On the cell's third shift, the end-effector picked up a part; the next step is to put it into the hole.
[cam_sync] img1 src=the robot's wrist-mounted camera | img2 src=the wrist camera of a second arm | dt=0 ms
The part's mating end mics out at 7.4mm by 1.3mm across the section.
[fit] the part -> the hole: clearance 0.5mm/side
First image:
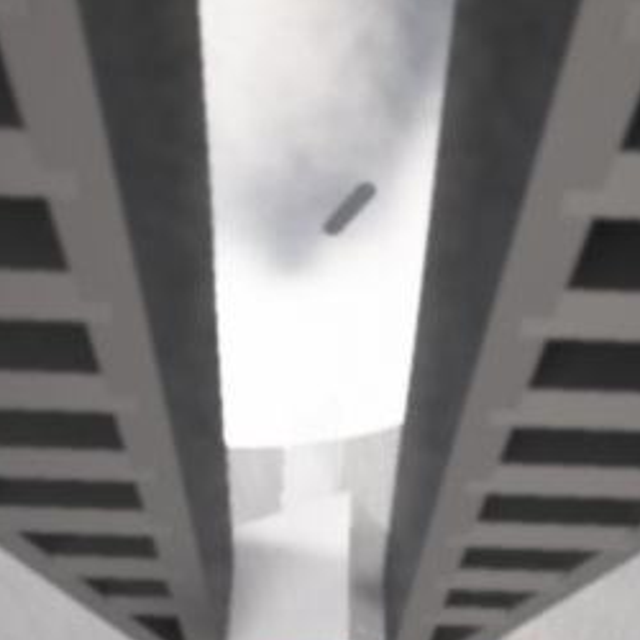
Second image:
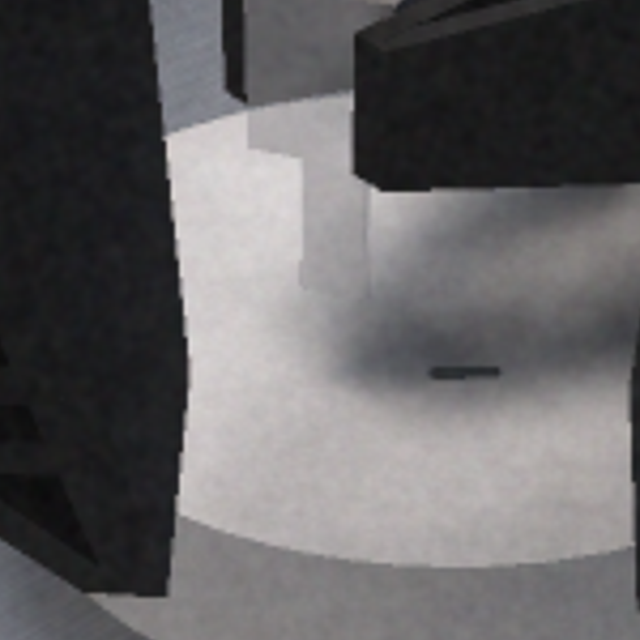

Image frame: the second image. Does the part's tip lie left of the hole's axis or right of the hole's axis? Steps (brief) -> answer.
Tip at (335, 293), hole at (465, 372)
Gap along the axis ≈ 15.1 mm
Pushed straight in, it lands at (334, 409)
Its miss has a component of 129.3 px left
Scale that way ≈ 9.02 px/mm
Offset = 129.3 / 9.02 = 14.3 mm
=> Left
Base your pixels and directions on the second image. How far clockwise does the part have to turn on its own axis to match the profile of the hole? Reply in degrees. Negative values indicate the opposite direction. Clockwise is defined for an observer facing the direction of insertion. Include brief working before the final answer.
Across its tip, its midline runs from (302, 286) to (367, 300)
Matched to the hole, that would run from (300, 293) to (369, 292)
So it's rolled about 24° clockwise
=> -24
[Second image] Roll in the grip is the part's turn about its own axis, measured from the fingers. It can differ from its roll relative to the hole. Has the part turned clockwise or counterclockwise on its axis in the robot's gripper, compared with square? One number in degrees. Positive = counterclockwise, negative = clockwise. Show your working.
Across its tip, its midline runs from (302, 286) to (367, 300)
Square in the fingers, that would run from (314, 278) to (356, 308)
So it's rolled about 32° counterclockwise
=> 32
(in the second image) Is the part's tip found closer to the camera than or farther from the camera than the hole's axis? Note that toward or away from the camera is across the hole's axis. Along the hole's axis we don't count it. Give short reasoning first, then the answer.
The second image: tip at (335, 293), hole at (465, 372)
The first image: tip at (314, 407), hole at (349, 209)
Let g be the gap along the axis, d the offset away from the second image's camera, and s the offset to the right in the second image
s ≈ -14.3 mm
In the second image it looks 7.5 mm out along the axis: 0.82 g + 0.57 d + 0.02 s = 7.5
In the first image it looks 21.8 mm out along the axis: 0.62 g - 0.53 d - 0.58 s = 21.8
Solving: g = 15.0 mm, d = -7.9 mm
=> Closer
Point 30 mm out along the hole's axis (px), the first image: (346, 416)
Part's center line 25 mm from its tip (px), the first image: (308, 588)
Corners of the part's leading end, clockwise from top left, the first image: (286, 413), (338, 393), (344, 400), (291, 419)
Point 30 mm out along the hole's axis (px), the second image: (478, 134)
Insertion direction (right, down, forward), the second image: [-0.03, 0.80, 0.59]
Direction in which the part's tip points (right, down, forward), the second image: [-0.03, 0.80, 0.59]
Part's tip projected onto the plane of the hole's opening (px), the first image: (317, 315)
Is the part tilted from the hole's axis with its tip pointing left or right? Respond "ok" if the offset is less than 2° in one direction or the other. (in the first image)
ok
